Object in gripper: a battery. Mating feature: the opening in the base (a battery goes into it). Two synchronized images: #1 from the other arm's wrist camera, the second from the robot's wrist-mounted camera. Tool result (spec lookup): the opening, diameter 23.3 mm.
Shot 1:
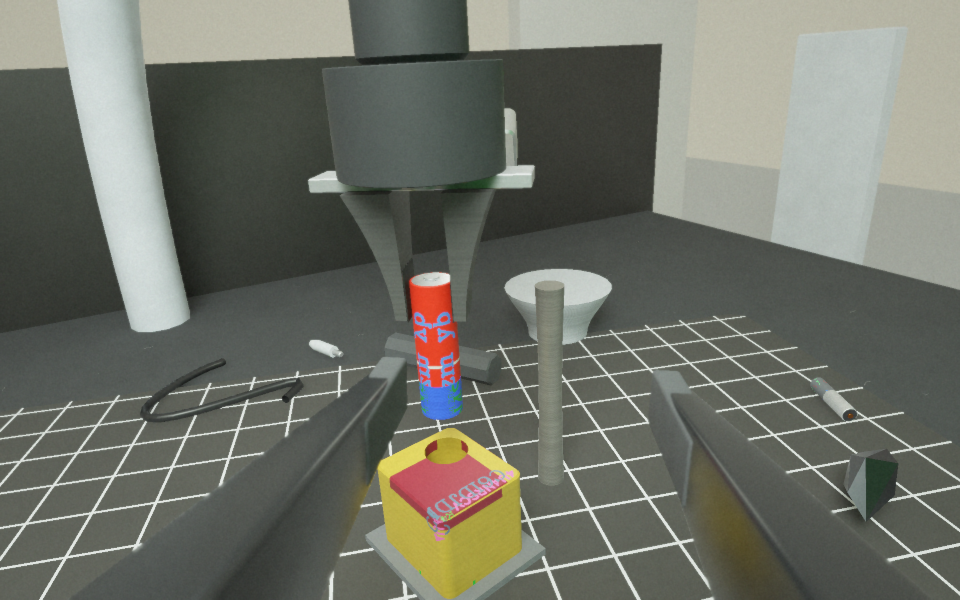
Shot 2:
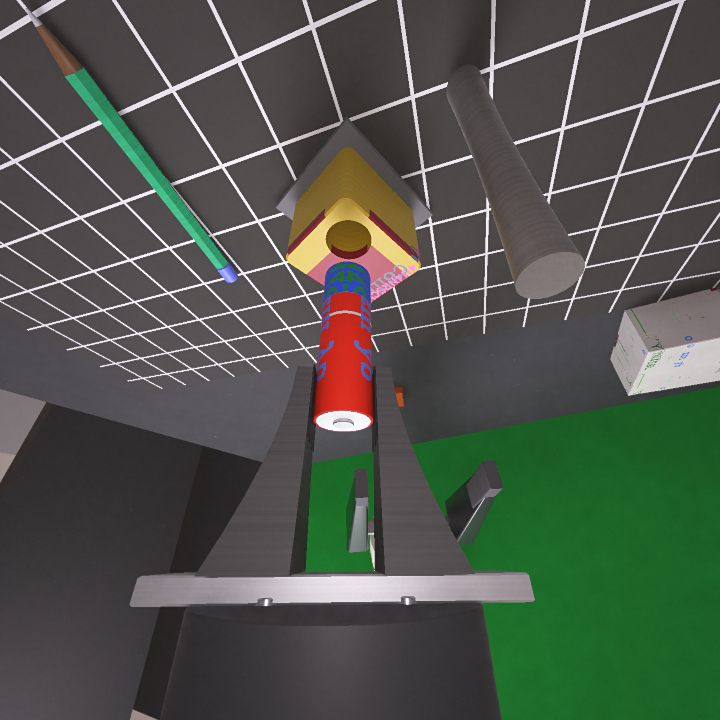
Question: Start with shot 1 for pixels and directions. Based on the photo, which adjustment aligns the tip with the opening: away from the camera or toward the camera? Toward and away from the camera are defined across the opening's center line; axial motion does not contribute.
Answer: away

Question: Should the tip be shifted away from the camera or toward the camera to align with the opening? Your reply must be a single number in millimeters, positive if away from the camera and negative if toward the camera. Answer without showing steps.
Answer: 1

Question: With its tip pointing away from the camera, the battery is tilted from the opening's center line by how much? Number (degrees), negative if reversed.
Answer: 0.0

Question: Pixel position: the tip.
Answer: (442,409)

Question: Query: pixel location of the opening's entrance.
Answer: (446,450)

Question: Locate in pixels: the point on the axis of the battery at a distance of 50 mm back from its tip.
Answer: (434,318)

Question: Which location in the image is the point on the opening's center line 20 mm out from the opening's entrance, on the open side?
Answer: (443,417)

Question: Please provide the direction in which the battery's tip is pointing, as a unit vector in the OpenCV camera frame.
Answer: [0.05, 0.93, 0.36]

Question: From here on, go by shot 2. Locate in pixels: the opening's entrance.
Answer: (348,240)

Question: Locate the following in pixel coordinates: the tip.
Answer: (347,278)

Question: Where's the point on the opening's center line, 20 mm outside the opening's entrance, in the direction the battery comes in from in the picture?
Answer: (347,268)

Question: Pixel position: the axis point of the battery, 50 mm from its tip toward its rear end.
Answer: (344,372)

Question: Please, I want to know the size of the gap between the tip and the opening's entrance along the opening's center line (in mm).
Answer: 26 mm

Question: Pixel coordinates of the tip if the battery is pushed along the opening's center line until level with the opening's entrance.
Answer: (348,242)

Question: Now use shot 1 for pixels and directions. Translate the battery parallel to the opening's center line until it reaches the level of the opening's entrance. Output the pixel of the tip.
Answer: (446,451)

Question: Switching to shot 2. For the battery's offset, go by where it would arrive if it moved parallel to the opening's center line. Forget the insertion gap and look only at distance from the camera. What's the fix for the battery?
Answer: Move it toward the camera.
